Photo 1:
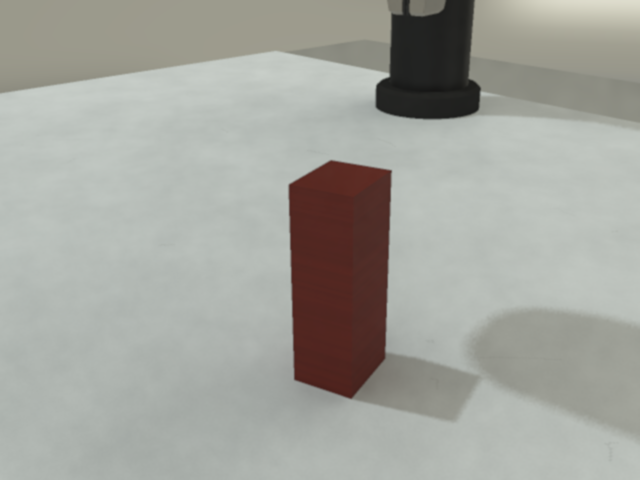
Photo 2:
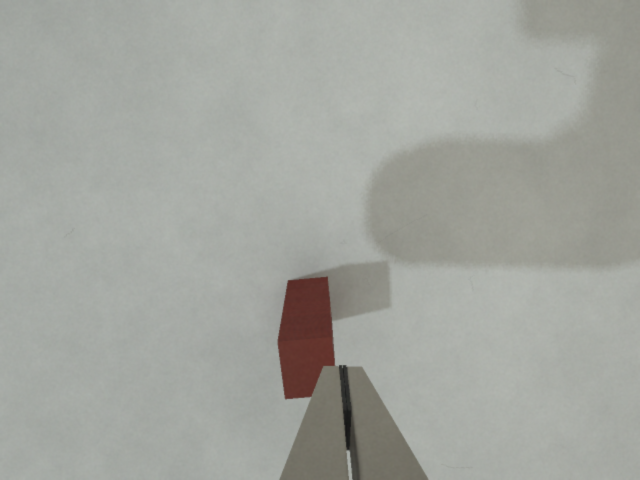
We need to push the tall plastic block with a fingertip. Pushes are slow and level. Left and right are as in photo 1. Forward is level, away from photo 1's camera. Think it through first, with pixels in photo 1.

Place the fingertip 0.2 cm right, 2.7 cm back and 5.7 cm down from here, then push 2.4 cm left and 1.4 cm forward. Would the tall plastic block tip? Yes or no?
Center of mass: (341, 279)
Path: (425, 214) to (345, 199)
The push is 6.7 cm up, and the edge of the base is 1.2 cm past the center of mass.
Tipping takes table friction over about 0.2, and most tables have more.
Answer: Yes
